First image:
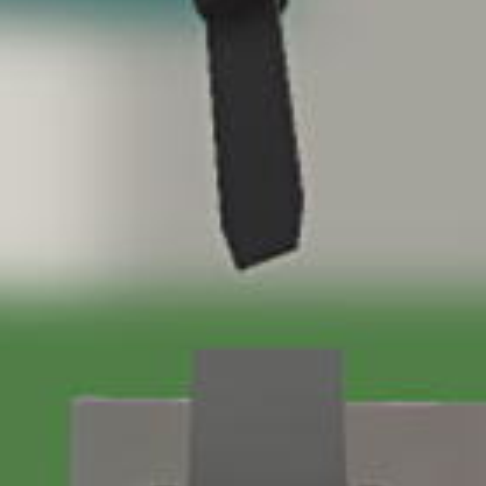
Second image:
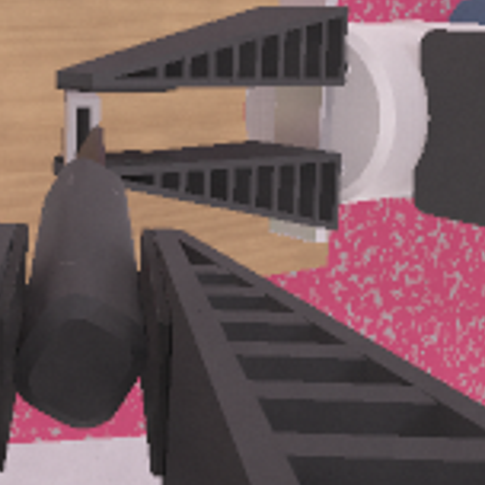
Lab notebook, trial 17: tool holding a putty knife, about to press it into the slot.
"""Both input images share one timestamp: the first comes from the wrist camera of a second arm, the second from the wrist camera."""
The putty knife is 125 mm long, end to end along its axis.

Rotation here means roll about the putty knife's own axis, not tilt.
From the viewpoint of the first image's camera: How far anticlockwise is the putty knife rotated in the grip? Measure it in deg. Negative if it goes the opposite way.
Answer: 28
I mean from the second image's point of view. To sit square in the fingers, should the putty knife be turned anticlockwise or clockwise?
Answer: Anticlockwise
